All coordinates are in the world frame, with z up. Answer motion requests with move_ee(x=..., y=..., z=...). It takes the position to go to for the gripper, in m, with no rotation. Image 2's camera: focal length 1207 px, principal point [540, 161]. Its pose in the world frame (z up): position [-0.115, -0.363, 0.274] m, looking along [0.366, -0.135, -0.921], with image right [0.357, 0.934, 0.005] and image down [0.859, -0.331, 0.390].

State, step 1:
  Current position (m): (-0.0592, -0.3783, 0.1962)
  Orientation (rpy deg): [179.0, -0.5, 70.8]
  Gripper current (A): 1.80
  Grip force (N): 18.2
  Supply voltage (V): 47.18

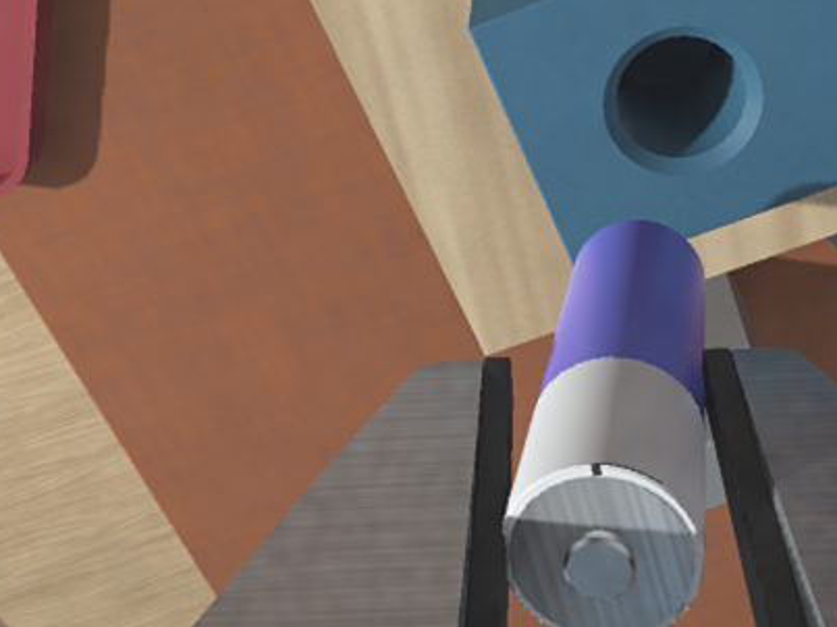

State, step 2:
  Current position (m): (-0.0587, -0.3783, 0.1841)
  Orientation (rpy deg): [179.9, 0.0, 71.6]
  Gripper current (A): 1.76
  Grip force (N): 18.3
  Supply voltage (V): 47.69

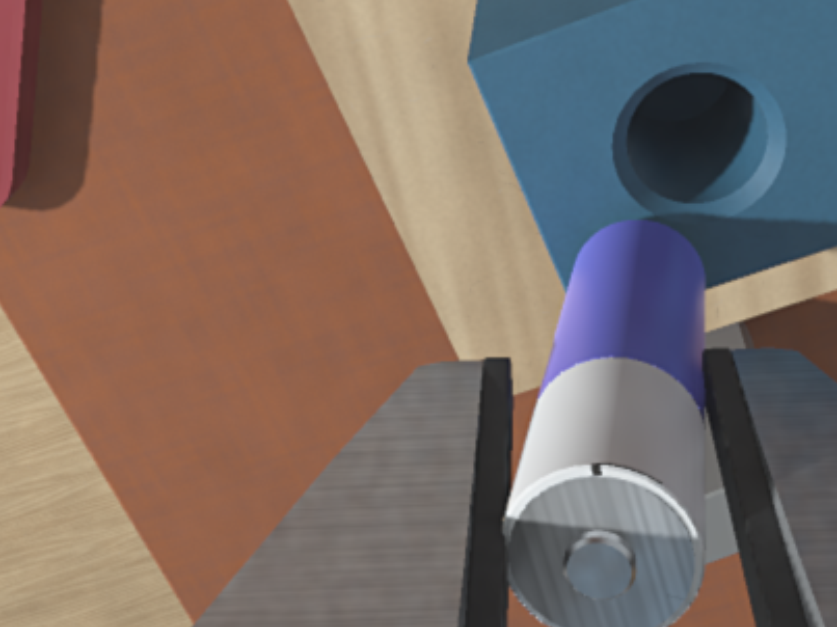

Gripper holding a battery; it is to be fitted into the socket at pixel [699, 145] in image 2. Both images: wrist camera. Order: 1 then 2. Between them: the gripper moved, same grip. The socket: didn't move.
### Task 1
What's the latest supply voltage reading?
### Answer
47.69 V
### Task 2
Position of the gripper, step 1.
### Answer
(-0.0592, -0.3783, 0.1962)
